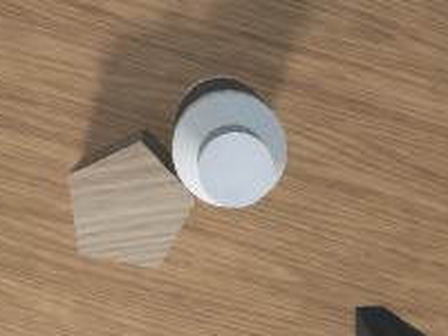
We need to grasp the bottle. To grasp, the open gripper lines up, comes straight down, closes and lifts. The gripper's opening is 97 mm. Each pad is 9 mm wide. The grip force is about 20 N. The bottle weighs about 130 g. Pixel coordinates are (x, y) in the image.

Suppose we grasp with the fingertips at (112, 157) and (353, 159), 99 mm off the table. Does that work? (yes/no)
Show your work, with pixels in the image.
Way in: clear.
The fingers overlap it by 21 mm from their tips.
Width at the pads: 29 mm
Once gripped, the pads press on it about 30° from head-on.
Weight: about 130 g
Center of mass: (225, 136), 0 mm horizontally from the middle of where it's gripped
The pads can hold that.
Answer: yes
